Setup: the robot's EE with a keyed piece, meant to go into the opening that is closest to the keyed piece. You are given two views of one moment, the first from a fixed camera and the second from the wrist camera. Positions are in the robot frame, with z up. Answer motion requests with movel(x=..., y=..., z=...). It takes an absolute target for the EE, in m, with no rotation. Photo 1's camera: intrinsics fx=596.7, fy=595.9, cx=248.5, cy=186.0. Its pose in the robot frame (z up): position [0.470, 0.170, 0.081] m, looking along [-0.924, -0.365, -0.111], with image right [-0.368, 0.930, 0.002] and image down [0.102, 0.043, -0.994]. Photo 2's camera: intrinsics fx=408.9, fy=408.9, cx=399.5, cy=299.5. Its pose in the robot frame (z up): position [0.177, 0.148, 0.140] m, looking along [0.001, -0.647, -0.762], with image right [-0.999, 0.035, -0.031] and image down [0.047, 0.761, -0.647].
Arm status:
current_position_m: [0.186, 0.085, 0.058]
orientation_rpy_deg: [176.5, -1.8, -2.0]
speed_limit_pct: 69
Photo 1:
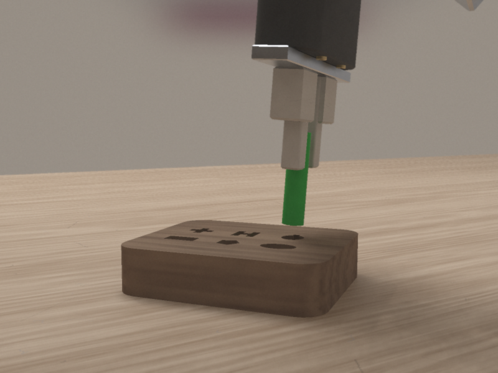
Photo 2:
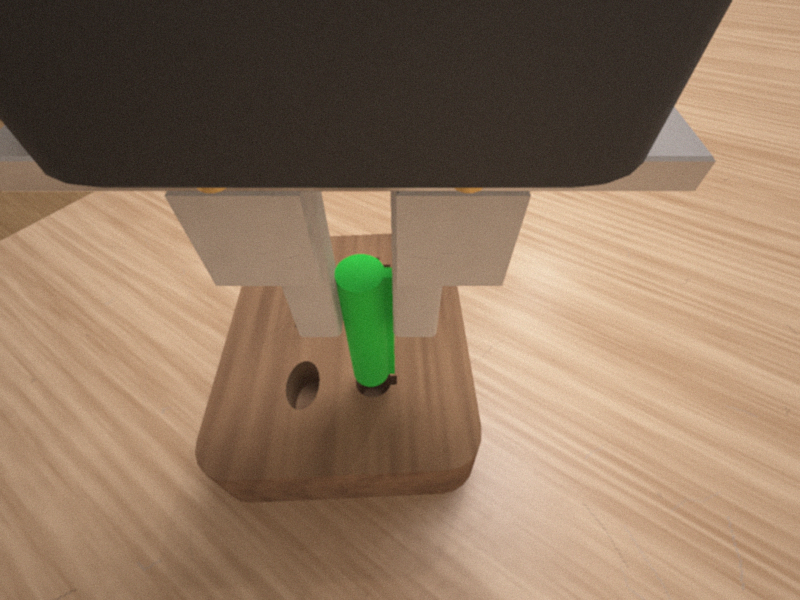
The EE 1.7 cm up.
movel(x=0.186, y=0.085, z=0.075)

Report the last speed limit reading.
69%
